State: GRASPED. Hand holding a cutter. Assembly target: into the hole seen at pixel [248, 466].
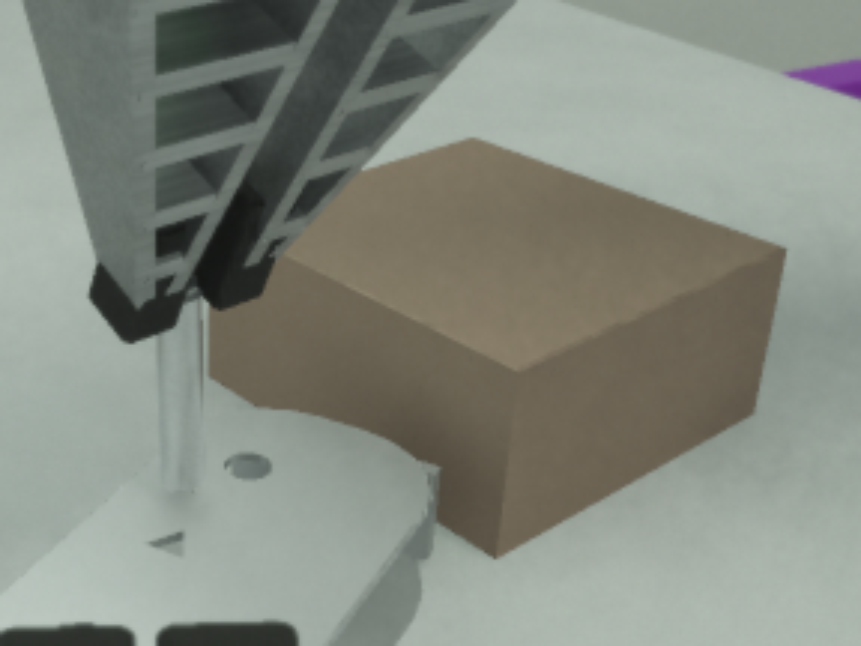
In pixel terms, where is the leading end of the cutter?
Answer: [182, 483]
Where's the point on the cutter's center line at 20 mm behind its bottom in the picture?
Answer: [180, 382]
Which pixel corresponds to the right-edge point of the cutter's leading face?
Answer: [200, 483]
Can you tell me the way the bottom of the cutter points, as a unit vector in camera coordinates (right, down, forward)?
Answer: [0.03, 0.92, 0.39]
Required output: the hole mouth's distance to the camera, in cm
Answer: 25.2 cm
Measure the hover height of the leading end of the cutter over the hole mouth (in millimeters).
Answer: 2.5
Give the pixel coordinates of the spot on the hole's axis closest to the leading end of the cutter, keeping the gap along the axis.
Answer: [248, 454]
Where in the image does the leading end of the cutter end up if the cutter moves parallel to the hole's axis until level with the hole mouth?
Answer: [182, 495]
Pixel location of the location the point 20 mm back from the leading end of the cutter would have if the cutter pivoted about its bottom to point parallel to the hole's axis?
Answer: [183, 382]
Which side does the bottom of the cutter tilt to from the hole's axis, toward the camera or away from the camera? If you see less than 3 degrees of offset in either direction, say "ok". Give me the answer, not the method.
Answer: ok
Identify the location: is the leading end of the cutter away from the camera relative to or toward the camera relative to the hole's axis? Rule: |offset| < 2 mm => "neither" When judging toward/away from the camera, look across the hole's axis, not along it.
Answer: Toward
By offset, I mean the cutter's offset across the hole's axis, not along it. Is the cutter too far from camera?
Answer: No
